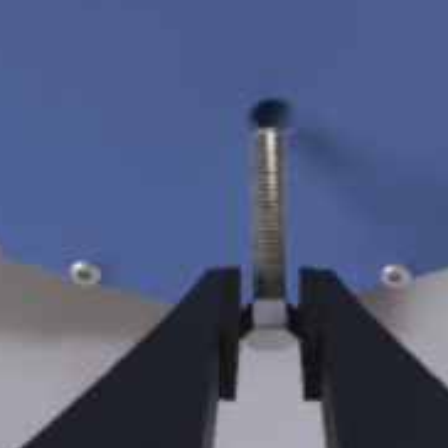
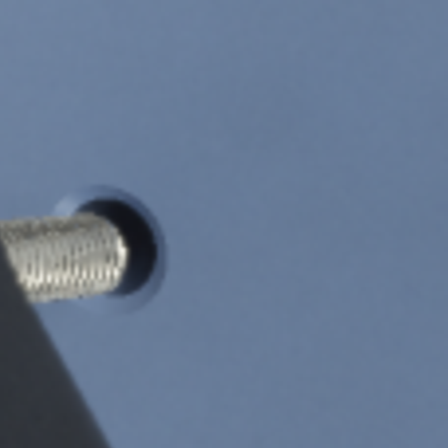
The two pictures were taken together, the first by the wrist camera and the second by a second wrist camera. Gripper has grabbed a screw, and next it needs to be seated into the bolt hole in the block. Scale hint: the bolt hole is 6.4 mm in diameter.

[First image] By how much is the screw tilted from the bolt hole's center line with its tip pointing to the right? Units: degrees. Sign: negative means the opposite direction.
-0.6
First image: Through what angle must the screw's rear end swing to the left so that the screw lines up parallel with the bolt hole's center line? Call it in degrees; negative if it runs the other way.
0.6
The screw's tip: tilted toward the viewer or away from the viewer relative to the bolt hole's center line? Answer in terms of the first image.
toward
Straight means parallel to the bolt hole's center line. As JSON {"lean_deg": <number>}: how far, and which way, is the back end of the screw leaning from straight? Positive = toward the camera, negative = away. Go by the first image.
{"lean_deg": -14.9}
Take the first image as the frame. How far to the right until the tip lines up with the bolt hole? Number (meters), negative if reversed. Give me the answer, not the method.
0.0009
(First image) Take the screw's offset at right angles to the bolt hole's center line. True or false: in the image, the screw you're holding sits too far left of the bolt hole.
True
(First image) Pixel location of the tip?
(268, 136)
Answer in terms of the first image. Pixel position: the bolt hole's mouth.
(274, 119)
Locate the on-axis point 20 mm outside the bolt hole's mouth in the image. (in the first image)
(273, 207)
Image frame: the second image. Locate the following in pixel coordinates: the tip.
(93, 254)
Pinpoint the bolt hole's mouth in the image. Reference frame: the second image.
(105, 250)
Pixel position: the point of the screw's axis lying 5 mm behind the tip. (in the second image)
(52, 258)
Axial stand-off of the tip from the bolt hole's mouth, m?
0.0042 m
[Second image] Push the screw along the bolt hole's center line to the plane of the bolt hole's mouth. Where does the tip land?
(113, 241)
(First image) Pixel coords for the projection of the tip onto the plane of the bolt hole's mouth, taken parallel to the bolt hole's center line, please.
(268, 119)
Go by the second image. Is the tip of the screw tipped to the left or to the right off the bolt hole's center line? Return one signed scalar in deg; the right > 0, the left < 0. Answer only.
12.6
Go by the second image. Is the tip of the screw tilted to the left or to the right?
The tip is tilted to the right.
